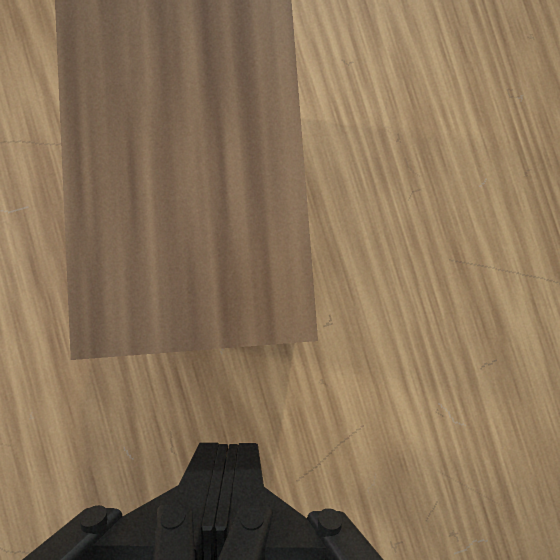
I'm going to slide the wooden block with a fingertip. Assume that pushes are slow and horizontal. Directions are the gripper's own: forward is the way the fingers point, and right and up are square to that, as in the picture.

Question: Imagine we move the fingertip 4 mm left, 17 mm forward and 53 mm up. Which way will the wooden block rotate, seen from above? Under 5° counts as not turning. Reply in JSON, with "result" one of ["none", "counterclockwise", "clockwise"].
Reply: {"result": "none"}

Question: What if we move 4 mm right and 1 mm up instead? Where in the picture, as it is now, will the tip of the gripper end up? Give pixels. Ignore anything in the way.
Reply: (243, 473)

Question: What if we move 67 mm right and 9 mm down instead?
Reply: (469, 505)

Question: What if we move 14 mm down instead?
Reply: (229, 518)

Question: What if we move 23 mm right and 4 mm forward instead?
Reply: (313, 465)

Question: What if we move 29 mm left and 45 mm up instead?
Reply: (104, 312)
